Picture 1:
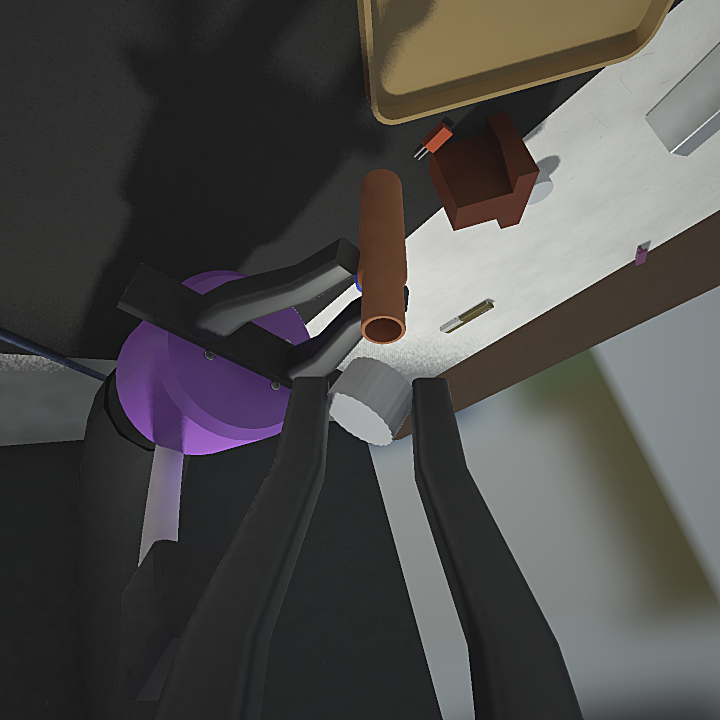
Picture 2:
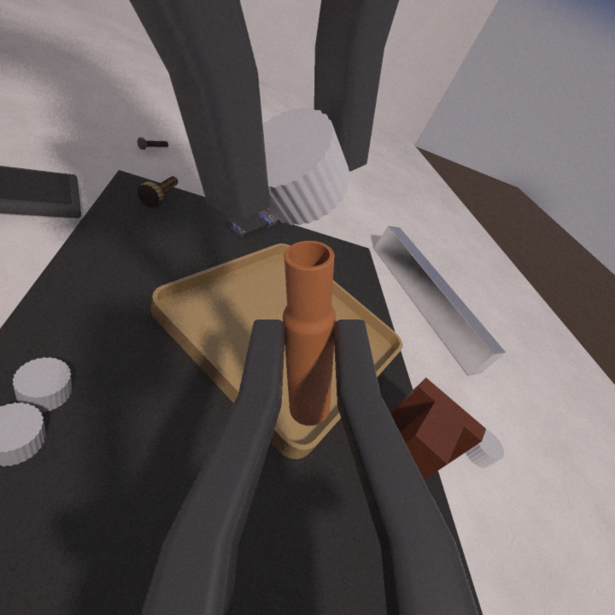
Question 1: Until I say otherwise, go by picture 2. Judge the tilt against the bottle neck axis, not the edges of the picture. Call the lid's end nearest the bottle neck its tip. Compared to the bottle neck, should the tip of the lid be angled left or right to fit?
Left.

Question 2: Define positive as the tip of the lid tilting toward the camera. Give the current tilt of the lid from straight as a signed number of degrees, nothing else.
-23

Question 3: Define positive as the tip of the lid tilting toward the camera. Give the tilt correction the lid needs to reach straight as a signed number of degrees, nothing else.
23
